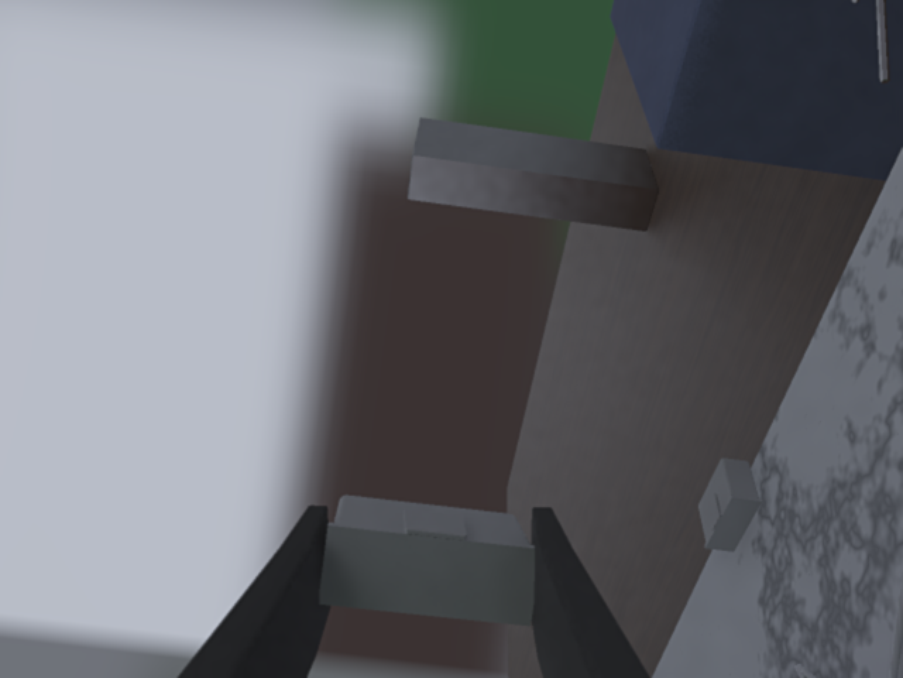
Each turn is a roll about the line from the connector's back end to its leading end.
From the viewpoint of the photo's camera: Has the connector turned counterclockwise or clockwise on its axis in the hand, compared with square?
Clockwise

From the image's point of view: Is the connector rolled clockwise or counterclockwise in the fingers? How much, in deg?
Clockwise, 7°
